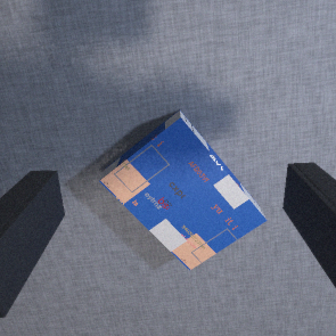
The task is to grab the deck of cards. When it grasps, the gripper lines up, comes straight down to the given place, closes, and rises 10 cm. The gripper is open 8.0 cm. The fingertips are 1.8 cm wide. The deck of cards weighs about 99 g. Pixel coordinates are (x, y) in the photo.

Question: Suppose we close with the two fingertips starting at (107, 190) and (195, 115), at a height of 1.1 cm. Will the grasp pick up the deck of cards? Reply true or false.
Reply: true
